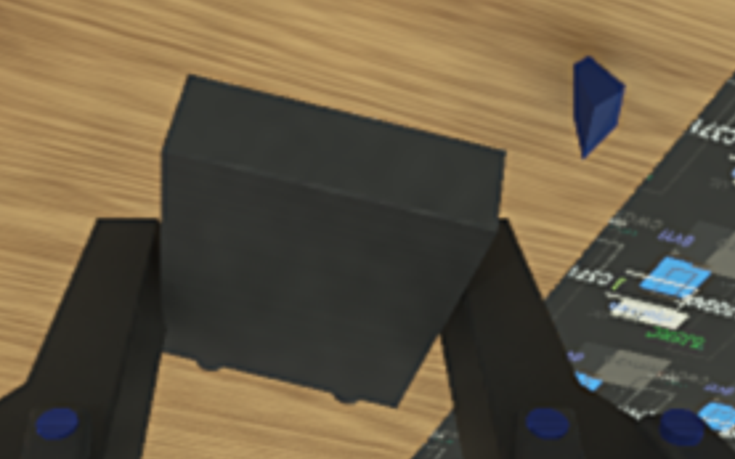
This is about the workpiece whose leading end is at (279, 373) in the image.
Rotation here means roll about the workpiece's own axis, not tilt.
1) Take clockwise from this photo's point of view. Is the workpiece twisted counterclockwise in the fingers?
No
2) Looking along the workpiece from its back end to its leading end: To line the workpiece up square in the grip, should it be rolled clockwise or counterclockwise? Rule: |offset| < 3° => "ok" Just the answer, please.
Counterclockwise
